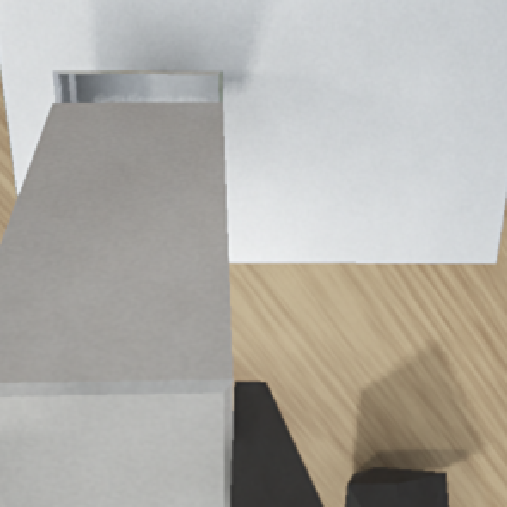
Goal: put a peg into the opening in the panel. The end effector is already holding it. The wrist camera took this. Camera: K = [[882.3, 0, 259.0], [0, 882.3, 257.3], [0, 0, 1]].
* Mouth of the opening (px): (142, 151)
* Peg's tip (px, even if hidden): (143, 175)
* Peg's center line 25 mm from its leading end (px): (133, 245)
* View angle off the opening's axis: 22.2°
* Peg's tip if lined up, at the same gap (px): (129, 193)
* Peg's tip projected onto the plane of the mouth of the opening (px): (154, 134)
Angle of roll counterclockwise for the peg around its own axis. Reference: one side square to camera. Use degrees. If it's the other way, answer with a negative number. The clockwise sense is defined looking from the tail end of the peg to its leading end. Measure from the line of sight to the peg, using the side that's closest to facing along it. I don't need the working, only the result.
+9.5
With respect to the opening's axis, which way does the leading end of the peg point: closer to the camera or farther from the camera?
Closer
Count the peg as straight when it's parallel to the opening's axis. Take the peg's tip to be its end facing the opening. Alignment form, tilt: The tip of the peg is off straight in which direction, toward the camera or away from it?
The tip is off straight by 4.5° toward the camera.
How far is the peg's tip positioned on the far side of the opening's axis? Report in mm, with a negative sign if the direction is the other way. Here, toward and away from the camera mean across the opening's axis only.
-4.5
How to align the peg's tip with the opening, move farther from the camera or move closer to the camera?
Farther
